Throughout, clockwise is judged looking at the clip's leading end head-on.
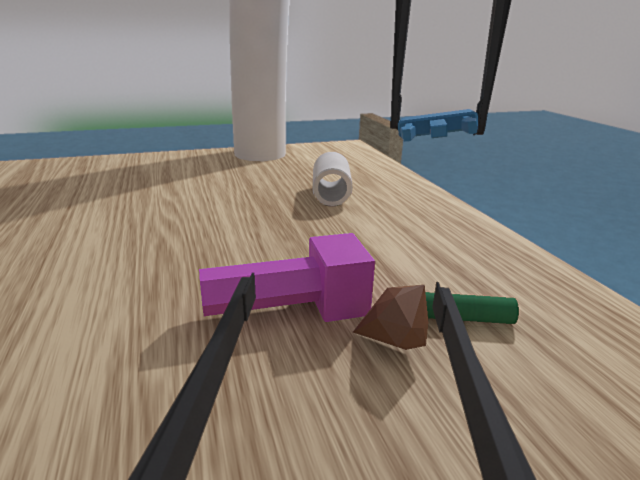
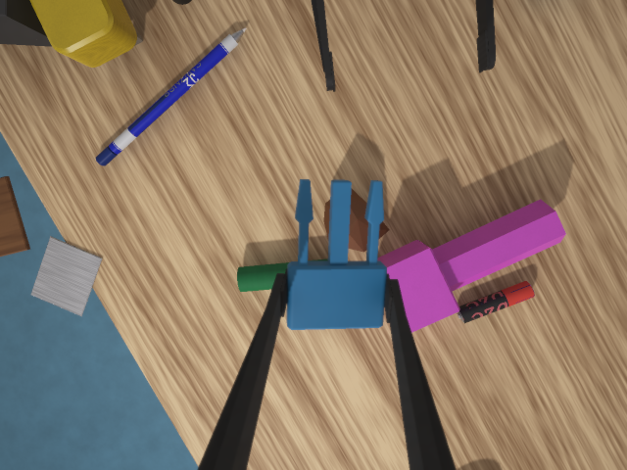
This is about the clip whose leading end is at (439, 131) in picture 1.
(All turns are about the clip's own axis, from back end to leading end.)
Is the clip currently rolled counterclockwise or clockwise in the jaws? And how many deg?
counterclockwise, 11.0°
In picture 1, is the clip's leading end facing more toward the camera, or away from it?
toward
